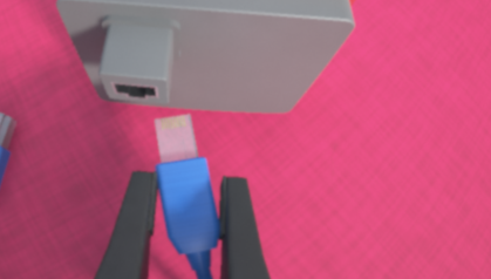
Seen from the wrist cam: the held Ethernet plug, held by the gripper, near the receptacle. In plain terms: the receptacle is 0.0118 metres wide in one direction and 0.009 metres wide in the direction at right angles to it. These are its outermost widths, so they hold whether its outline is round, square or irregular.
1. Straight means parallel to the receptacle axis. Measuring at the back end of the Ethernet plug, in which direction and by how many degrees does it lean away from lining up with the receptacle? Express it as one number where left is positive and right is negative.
-14°

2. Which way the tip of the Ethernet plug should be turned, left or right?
It should be turned to the right.

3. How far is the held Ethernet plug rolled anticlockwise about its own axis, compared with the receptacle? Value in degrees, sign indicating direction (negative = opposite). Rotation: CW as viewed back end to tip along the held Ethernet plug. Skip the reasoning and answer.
0

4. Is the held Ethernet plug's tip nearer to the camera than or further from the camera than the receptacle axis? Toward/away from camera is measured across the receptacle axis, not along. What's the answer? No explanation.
further

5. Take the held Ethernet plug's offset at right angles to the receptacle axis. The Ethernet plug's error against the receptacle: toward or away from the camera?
Away

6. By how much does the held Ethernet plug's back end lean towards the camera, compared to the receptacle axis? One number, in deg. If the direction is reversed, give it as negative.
-1

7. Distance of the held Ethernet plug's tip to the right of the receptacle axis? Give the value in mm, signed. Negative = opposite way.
12

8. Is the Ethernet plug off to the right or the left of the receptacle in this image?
The right

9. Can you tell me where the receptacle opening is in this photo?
(135, 90)

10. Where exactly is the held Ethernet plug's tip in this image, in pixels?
(172, 119)

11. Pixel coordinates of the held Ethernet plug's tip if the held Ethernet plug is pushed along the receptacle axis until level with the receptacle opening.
(172, 114)

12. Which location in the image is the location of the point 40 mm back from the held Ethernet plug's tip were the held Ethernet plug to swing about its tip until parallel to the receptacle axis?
(163, 240)

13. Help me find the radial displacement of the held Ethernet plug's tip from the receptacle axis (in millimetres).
21 mm
